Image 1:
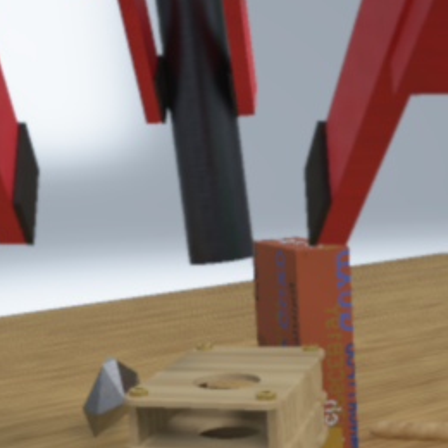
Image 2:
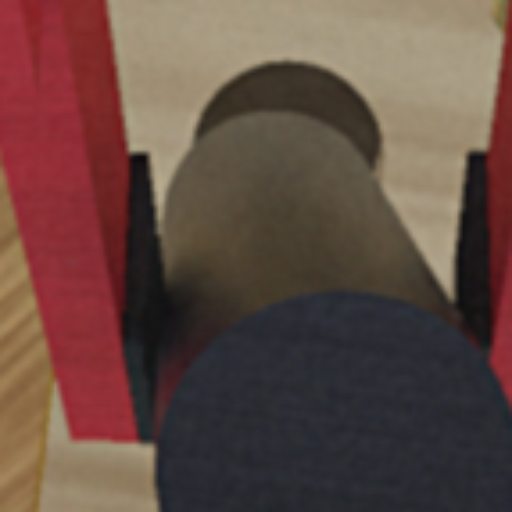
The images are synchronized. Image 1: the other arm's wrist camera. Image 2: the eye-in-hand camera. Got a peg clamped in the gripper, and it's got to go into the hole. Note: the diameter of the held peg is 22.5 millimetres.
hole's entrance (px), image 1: (226, 380)
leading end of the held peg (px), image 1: (222, 259)
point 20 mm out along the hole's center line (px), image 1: (223, 323)
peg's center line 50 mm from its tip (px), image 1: (203, 112)
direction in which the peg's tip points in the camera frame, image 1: [0.14, 0.99, 0.10]
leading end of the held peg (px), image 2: (272, 223)
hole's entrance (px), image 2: (287, 159)
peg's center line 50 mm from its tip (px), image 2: (300, 330)
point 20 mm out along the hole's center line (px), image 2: (284, 185)
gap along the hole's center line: 41.9 mm
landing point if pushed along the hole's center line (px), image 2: (279, 163)
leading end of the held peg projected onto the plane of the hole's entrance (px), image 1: (229, 380)
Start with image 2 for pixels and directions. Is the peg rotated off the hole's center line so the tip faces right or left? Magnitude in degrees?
left, 4 degrees
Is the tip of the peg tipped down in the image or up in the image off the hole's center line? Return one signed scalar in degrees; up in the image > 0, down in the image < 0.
0
